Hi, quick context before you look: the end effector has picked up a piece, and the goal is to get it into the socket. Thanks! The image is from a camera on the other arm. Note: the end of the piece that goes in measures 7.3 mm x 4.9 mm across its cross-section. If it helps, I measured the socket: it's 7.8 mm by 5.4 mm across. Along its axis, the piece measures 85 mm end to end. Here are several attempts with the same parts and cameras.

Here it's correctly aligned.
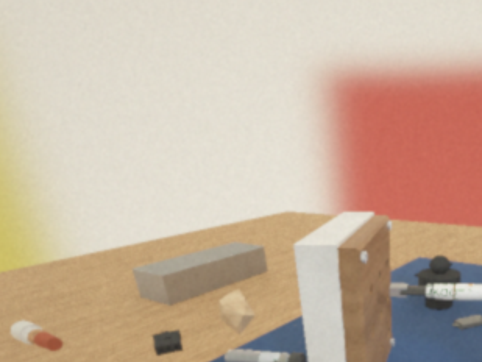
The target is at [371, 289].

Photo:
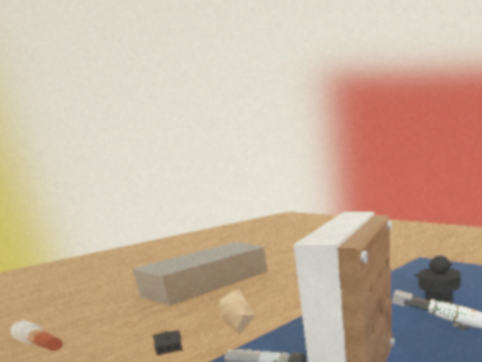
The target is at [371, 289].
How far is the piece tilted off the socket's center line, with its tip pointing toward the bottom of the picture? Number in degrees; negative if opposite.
-14
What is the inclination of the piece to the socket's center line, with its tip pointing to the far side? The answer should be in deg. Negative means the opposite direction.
-5
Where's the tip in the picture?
[393, 296]
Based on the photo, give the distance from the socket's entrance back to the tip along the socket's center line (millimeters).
12.6 mm

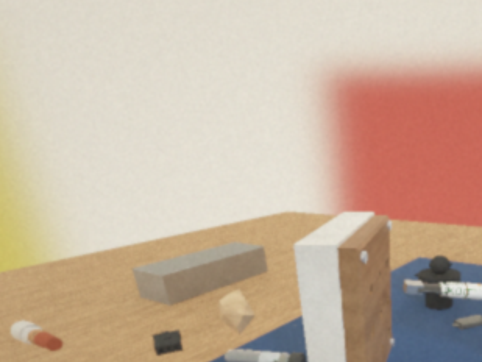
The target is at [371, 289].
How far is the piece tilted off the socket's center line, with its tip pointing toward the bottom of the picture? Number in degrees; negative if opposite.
-2
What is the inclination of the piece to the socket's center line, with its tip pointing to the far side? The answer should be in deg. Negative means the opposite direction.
-21
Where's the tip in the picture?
[405, 286]
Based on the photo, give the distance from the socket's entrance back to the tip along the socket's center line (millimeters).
17.7 mm

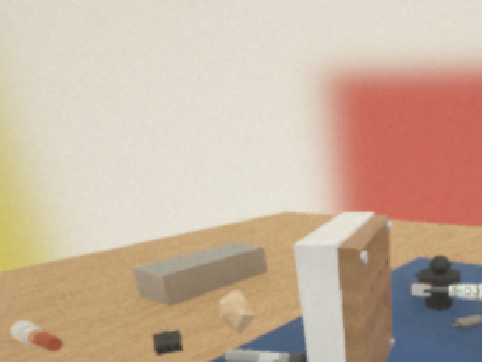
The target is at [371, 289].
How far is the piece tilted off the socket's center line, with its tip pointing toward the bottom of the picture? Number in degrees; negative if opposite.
-1
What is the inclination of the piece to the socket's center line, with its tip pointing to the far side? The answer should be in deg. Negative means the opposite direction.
-4
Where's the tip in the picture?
[412, 289]
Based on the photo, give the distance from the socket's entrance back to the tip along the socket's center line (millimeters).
21.7 mm

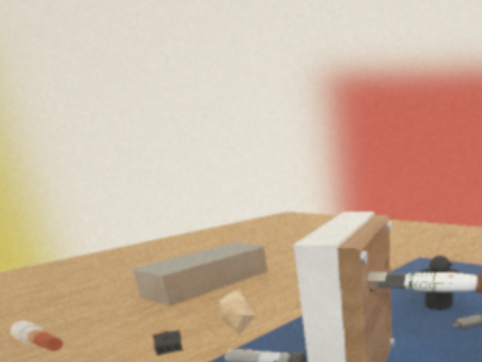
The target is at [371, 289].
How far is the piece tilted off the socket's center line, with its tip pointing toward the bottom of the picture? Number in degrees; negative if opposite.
0
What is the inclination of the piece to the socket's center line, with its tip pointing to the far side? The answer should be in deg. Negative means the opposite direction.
0
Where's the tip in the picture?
[368, 280]
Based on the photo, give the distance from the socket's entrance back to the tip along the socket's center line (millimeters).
0.1 mm

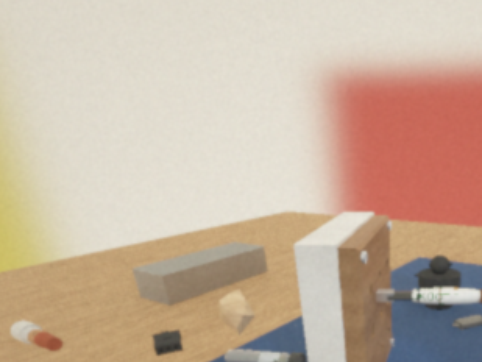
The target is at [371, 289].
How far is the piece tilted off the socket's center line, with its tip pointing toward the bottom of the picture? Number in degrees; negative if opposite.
1
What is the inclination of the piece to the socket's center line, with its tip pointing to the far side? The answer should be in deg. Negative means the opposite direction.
-3
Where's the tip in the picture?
[376, 295]
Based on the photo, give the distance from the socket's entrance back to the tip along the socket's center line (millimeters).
2.9 mm

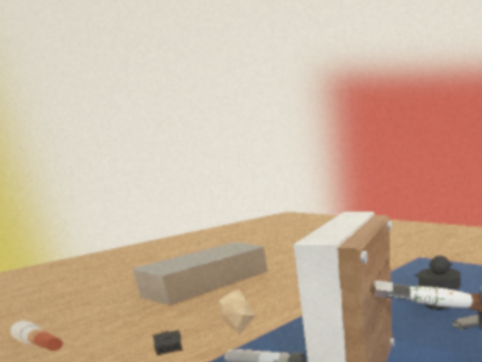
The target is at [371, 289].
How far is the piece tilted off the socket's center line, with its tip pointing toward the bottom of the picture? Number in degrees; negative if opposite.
-6
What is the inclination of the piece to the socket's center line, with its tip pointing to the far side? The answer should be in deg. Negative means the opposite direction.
-19
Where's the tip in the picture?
[374, 288]
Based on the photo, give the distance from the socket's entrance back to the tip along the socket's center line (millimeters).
1.4 mm

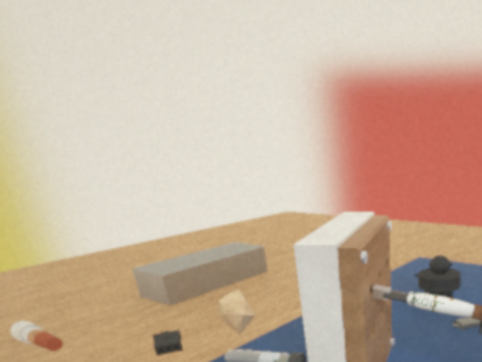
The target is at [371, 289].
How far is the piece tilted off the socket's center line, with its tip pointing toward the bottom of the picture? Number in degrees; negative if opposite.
-10
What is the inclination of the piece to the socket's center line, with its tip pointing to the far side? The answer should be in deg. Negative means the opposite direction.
-3
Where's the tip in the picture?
[373, 290]
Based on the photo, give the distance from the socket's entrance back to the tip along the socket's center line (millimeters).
0.6 mm
